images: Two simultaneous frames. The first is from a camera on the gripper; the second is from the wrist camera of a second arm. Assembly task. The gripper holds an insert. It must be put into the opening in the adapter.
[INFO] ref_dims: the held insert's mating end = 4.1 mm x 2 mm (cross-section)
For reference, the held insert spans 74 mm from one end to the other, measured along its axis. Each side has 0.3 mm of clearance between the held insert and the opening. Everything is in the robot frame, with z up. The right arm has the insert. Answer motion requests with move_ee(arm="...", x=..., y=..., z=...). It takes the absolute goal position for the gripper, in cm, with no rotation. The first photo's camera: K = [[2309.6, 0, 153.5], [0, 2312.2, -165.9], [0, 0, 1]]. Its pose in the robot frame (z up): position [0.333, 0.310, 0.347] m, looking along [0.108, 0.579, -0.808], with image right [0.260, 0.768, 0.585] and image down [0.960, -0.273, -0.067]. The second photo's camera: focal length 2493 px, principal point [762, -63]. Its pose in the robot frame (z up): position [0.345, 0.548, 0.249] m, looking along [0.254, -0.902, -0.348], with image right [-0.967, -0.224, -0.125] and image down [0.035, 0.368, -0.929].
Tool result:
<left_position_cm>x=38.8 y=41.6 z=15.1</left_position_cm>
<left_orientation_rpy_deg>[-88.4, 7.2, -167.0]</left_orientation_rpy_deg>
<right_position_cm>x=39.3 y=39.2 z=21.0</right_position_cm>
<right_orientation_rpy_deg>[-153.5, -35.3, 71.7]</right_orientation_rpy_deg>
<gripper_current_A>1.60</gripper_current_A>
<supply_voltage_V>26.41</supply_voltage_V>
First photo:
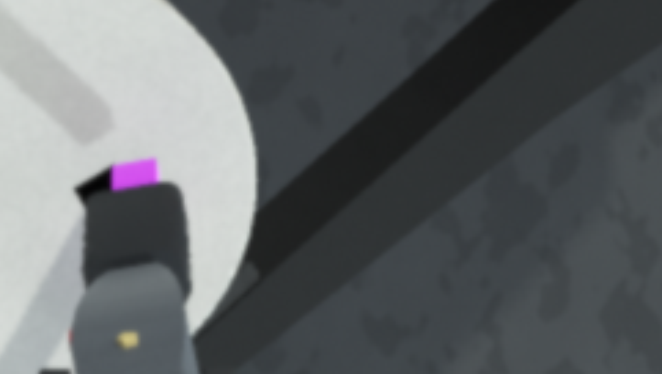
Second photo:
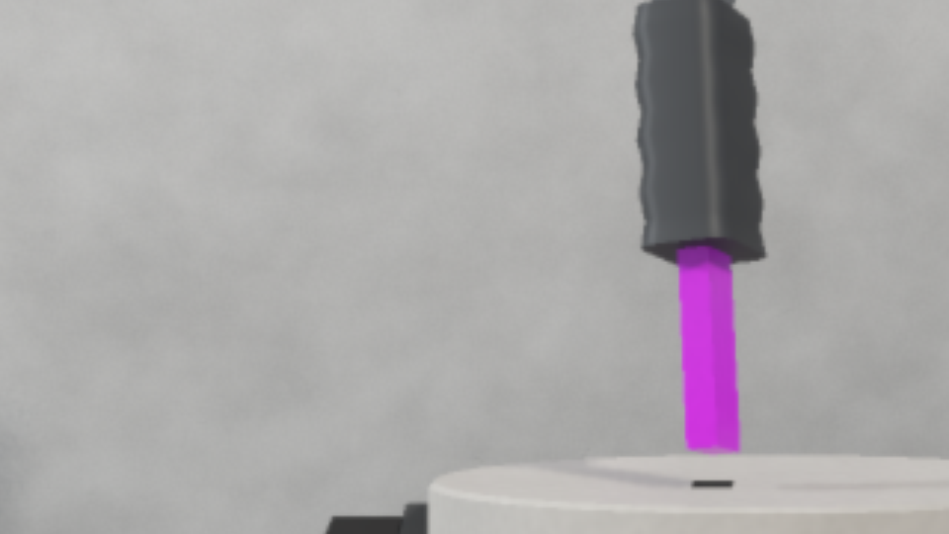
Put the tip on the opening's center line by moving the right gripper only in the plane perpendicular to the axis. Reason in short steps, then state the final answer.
Now at x=39.3 y=39.2 z=21.0
Move by x=0.1 y=-0.3 z=-0.2
x: 39.3 + 0.1 = 39.4
y: 39.2 - 0.3 = 38.9
z: 21.0 - 0.2 = 20.8
Answer: move_ee(arm="right", x=39.4, y=38.9, z=20.8)
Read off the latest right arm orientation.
[-153.5, -35.3, 71.7]
